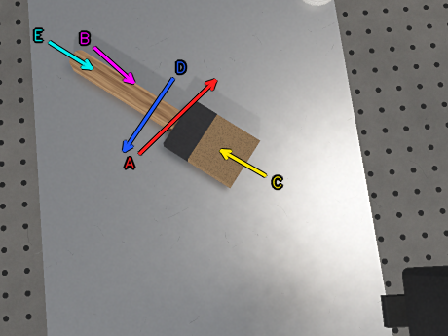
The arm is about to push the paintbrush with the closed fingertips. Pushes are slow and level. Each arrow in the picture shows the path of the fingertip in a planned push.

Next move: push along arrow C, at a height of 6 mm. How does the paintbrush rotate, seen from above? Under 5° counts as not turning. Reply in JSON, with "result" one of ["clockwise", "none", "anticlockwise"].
{"result": "none"}
